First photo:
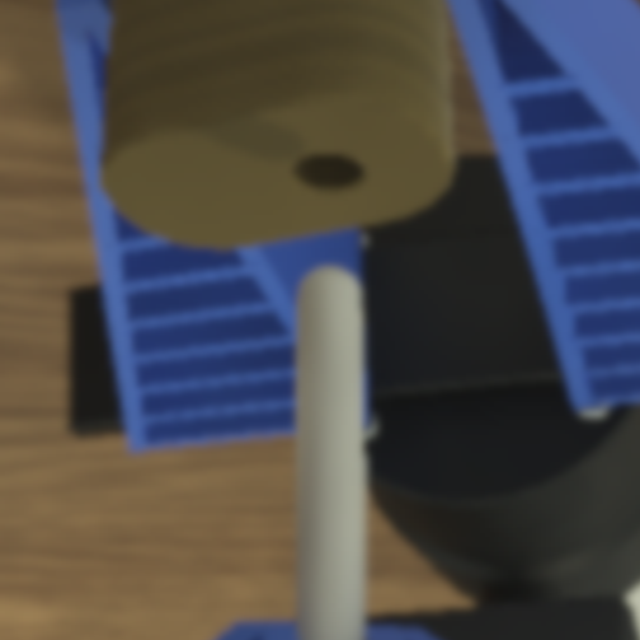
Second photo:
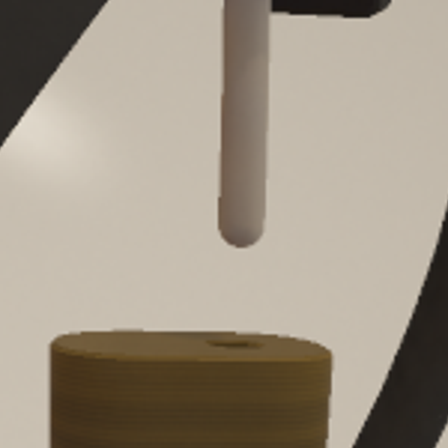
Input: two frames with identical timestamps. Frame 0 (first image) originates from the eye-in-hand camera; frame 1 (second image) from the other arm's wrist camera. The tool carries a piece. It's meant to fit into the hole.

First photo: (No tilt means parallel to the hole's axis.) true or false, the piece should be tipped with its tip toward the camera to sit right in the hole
true
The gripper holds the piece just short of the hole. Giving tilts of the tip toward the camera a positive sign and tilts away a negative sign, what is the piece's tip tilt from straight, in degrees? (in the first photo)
-2°
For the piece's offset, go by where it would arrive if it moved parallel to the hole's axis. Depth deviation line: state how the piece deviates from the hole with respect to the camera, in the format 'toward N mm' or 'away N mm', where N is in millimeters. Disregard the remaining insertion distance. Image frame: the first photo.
toward 1.5 mm
